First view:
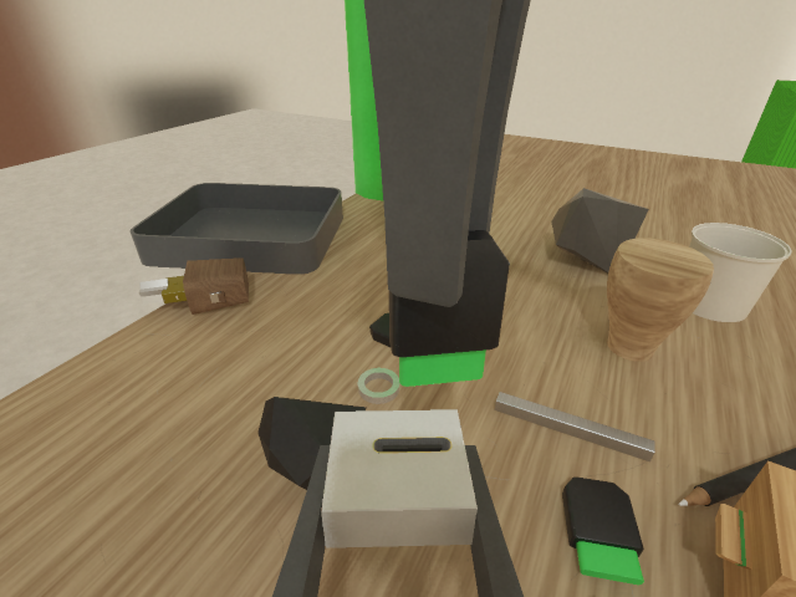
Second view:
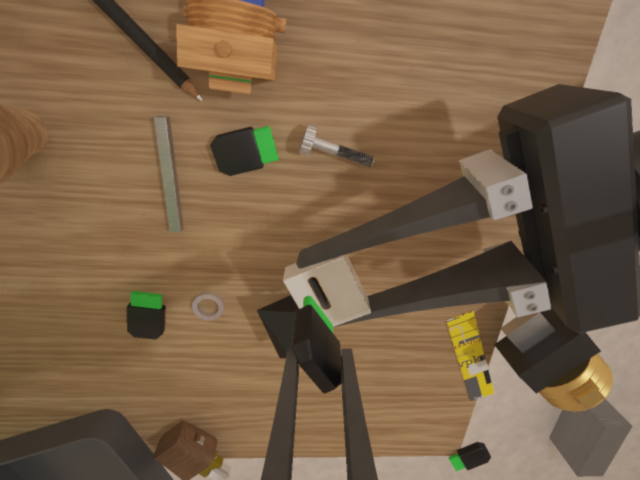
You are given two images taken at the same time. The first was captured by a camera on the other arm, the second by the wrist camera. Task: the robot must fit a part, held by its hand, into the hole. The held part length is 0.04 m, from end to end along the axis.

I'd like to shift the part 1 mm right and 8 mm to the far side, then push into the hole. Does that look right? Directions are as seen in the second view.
No. Roll the part 7° clockwise, as seen from its tail end. Then make that move, and push it straight in.
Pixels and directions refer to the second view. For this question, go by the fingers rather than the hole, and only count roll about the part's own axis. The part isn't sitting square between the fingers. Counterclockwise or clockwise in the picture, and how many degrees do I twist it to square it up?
Clockwise, 32°
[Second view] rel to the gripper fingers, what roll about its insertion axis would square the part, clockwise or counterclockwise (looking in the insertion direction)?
clockwise
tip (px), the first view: (441, 378)
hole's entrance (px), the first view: (412, 444)
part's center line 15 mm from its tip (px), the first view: (444, 331)
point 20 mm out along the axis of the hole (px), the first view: (413, 394)
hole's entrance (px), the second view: (319, 293)
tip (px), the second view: (318, 312)
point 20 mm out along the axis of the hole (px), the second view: (319, 315)
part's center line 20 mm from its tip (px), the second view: (318, 340)
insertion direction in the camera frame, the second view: [0.00, -0.43, 0.90]
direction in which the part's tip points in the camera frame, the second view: [0.00, -0.43, 0.90]
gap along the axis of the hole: 28 mm
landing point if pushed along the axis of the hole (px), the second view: (318, 282)
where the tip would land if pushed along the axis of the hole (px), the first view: (436, 451)
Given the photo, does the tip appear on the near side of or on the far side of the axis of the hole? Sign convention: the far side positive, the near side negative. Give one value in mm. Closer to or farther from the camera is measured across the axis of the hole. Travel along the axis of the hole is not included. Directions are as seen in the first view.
-2
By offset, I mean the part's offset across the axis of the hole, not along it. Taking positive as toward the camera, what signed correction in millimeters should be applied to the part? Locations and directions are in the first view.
-2 mm
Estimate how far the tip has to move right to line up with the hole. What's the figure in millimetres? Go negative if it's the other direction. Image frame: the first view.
-7
